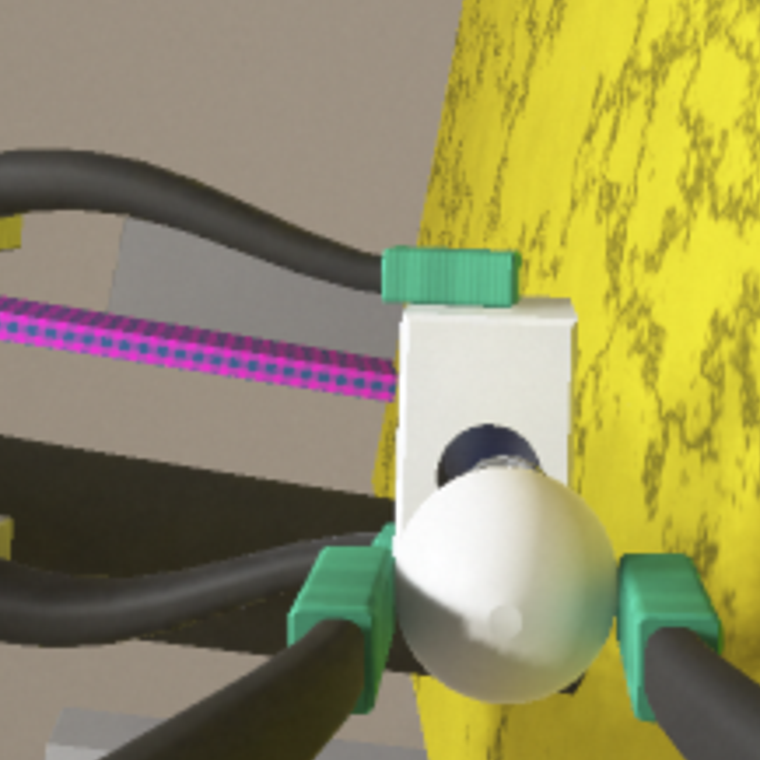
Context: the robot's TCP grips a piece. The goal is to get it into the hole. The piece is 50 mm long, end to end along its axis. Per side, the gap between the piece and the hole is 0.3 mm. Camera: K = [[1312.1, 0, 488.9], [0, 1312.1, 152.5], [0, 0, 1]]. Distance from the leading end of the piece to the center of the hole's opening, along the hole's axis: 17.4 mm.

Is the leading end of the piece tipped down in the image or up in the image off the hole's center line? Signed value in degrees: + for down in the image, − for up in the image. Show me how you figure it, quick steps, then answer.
Leading end at (507, 508)
30 mm back along its center line: (506, 569)
If it were straight, that would be at (506, 569)
The difference has a component of 0.0 px down in the image
At about 7.63 px/mm, that's 0.0 / 7.63 = 0.0 mm
Its tail end leans asin(0.0 / 30) = 0° that way
So: 0
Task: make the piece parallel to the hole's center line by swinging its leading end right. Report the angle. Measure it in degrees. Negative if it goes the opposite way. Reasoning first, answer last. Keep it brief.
Leading end at (507, 508)
30 mm back along its center line: (506, 569)
If it were straight, that would be at (506, 569)
The difference has a component of 0.0 px right
At about 7.62 px/mm, that's 0.0 / 7.62 = 0.0 mm
Its tail end leans asin(0.0 / 30) = 0° that way
So: 0
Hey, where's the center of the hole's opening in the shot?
(489, 477)
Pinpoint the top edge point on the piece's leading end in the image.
(507, 458)
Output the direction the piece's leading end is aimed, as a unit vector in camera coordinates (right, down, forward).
[0.02, 0.00, 1.00]
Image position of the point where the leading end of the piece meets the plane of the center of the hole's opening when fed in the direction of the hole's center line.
(507, 480)
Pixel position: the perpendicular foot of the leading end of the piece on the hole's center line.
(486, 504)
